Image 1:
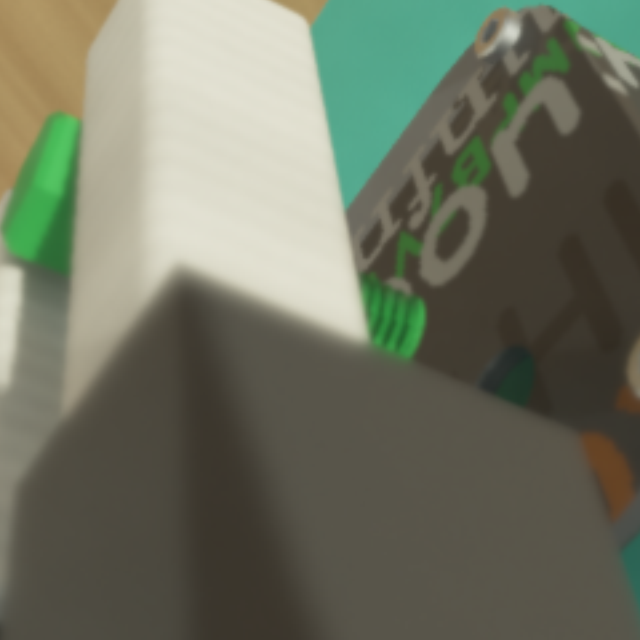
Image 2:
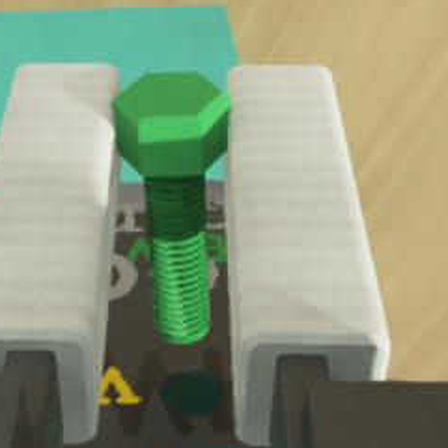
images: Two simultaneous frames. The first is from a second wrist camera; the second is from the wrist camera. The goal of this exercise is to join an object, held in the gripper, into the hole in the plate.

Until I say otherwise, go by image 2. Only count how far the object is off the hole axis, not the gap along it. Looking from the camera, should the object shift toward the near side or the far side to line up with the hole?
Near side
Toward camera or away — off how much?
3.0 mm away from the camera.
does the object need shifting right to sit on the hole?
yes
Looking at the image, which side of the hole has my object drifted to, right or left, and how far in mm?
Left, 1.2 mm
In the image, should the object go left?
No
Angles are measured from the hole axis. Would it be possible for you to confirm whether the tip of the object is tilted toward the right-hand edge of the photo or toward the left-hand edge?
It is tilted toward the right-hand edge.
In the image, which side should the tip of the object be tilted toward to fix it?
Left
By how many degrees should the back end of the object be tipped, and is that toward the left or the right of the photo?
3°, toward the right.
